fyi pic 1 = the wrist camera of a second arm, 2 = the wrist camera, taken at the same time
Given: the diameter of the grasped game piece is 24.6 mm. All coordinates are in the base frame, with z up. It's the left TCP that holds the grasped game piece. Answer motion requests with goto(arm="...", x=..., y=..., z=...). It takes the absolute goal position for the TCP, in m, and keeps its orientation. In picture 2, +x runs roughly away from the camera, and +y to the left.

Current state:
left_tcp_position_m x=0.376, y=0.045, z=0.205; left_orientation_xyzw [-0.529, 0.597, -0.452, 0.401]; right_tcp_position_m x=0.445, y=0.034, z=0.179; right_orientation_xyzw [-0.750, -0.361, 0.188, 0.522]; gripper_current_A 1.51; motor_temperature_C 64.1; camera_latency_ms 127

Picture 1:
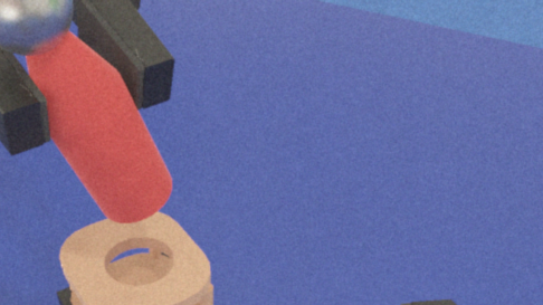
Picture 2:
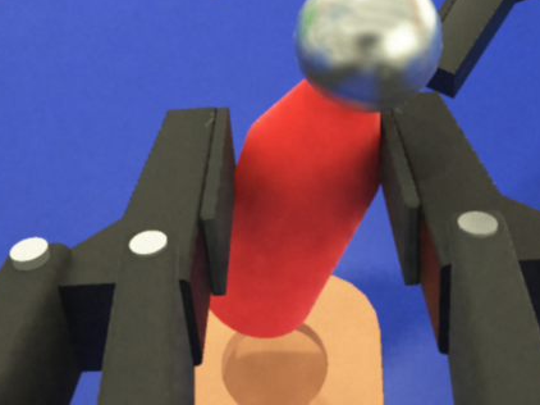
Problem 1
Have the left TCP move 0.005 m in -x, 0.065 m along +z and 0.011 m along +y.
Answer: goto(arm="left", x=0.371, y=0.056, z=0.270)

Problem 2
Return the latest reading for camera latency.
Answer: 127 ms
